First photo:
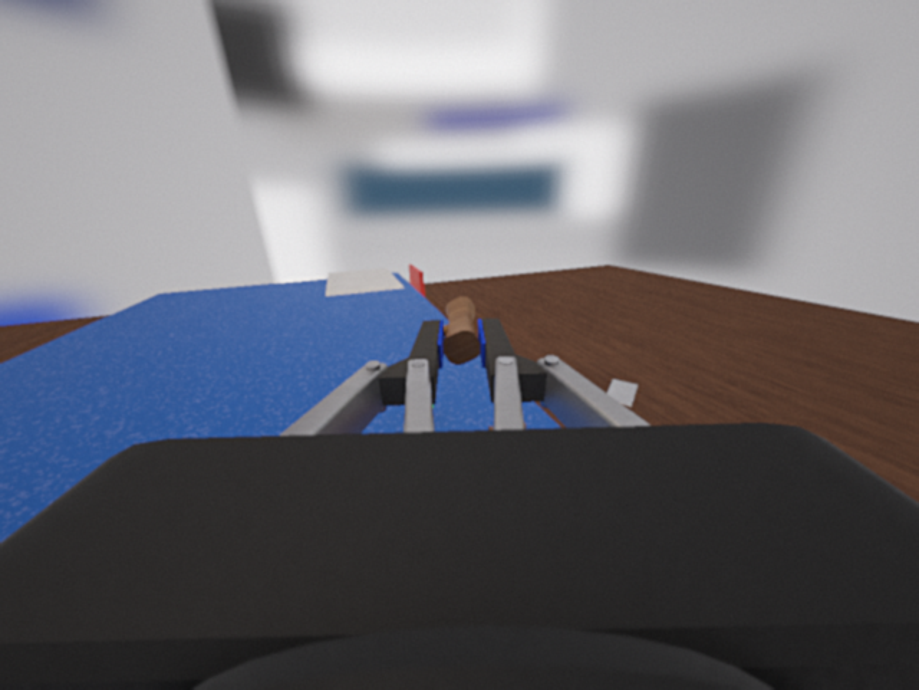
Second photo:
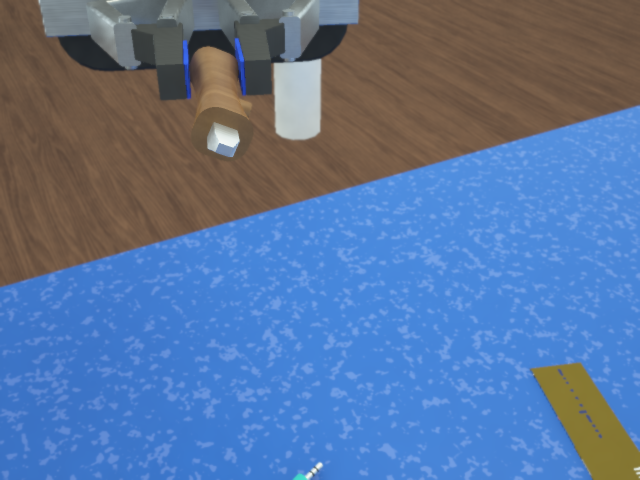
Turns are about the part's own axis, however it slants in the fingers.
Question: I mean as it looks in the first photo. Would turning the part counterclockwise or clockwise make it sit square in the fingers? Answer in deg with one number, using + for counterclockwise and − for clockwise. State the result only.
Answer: -25

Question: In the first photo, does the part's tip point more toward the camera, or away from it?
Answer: Away

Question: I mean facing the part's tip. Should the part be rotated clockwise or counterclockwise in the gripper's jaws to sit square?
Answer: Counterclockwise
